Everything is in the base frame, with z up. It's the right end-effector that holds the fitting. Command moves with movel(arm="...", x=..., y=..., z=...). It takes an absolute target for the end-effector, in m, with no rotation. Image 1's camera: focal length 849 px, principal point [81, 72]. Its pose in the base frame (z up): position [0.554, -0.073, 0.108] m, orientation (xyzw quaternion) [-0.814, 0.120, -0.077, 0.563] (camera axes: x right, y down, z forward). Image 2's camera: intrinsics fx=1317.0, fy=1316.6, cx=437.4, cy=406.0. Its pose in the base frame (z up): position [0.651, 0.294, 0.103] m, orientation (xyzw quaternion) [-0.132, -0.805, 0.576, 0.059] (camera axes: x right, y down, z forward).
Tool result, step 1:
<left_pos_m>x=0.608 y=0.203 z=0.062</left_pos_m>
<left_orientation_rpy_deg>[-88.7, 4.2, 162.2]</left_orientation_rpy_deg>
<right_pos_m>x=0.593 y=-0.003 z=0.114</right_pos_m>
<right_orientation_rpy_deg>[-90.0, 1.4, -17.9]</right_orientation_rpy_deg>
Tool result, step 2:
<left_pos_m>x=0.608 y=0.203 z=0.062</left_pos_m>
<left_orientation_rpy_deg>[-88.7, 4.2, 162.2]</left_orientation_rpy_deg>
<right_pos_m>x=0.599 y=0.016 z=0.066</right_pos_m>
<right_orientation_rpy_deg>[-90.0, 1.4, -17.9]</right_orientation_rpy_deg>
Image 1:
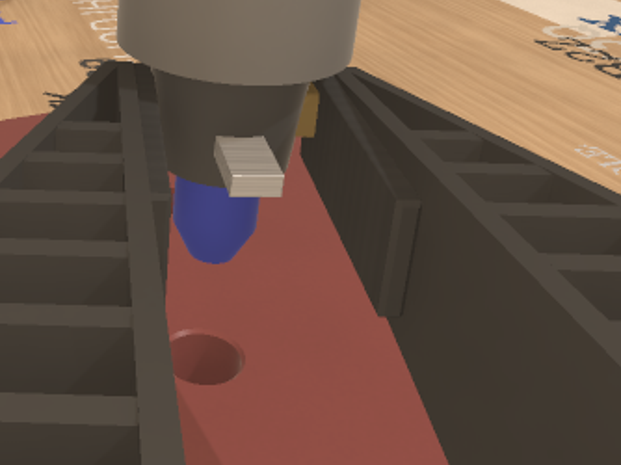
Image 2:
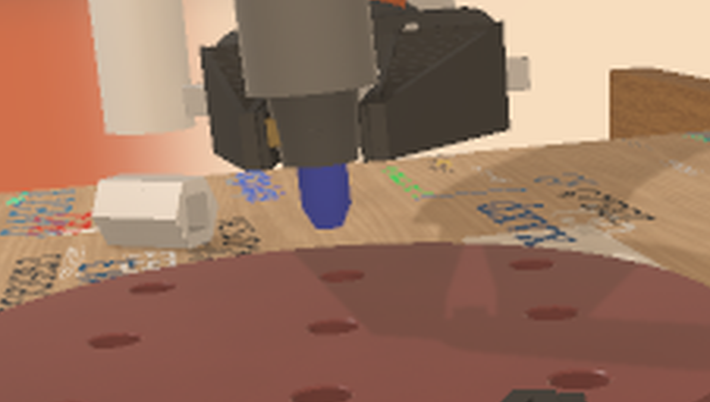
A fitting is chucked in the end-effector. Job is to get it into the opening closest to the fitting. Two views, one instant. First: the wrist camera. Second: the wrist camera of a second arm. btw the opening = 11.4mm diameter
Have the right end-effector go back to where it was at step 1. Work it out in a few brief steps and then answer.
Now at x=0.599 y=0.016 z=0.066
Move by x=-0.006 y=-0.019 z=0.048
x: 0.599 - 0.006 = 0.593
y: 0.016 - 0.019 = -0.003
z: 0.066 + 0.048 = 0.114
Final answer: movel(arm="right", x=0.593, y=-0.003, z=0.114)

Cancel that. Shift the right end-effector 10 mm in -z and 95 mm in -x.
movel(arm="right", x=0.504, y=0.016, z=0.056)

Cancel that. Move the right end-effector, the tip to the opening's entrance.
movel(arm="right", x=0.601, y=0.021, z=0.045)
